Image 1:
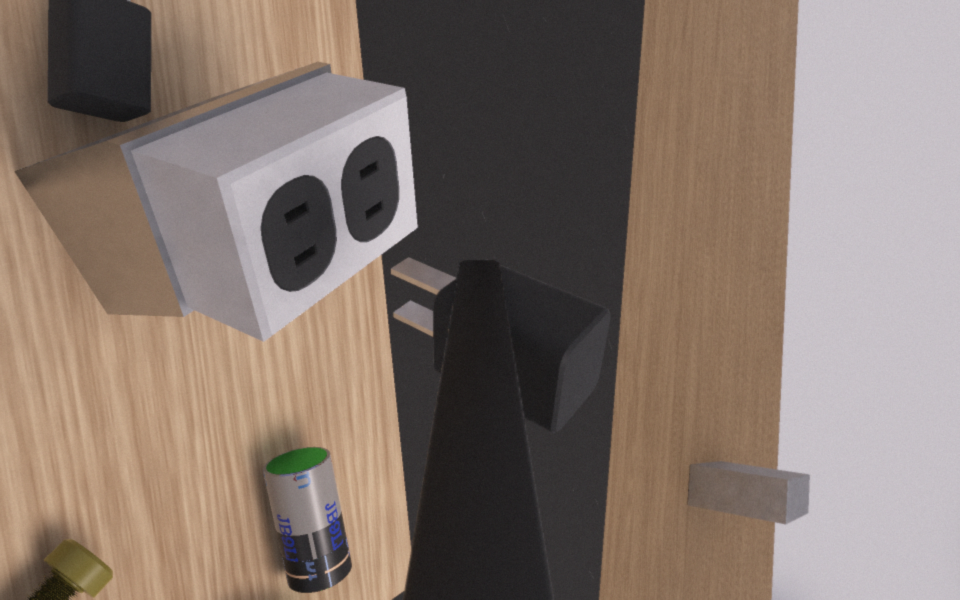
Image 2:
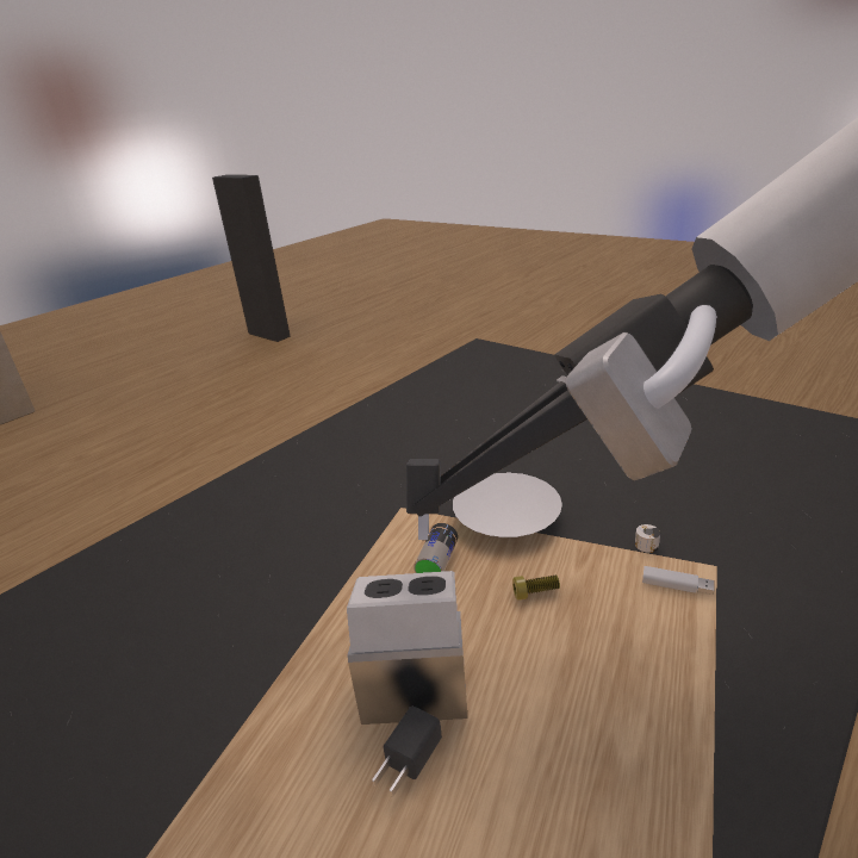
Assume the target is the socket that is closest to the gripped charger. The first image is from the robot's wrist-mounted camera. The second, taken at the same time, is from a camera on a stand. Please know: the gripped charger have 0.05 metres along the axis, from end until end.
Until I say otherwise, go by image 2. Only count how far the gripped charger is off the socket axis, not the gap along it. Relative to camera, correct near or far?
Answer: Near

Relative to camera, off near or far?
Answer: Far

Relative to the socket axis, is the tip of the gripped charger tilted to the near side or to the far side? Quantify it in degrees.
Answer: 2° to the near side

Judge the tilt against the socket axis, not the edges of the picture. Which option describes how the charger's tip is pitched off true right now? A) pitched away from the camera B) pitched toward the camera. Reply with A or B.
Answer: B

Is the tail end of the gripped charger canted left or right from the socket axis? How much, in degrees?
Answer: 4° right

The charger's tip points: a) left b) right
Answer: a

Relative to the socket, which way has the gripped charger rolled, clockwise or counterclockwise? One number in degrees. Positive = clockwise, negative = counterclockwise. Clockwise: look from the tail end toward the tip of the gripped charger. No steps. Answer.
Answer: 2

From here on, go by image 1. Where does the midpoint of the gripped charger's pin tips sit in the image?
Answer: (399, 287)

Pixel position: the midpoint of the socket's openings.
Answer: (301, 234)

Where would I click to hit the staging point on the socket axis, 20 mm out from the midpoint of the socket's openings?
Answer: (362, 255)

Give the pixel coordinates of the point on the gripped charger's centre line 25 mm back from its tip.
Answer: (484, 326)

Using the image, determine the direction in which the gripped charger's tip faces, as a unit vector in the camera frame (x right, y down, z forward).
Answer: [-0.82, -0.36, 0.45]

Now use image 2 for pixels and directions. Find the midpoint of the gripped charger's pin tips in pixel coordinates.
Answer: (423, 537)

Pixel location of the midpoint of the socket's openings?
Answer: (427, 585)

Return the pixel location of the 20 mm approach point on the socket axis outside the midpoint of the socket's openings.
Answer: (424, 556)

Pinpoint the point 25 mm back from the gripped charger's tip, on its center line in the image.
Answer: (423, 499)

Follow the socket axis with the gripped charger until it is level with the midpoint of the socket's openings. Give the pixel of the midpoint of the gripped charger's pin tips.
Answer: (427, 581)

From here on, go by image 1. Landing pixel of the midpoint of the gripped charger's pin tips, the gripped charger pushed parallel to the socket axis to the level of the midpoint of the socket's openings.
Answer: (305, 252)
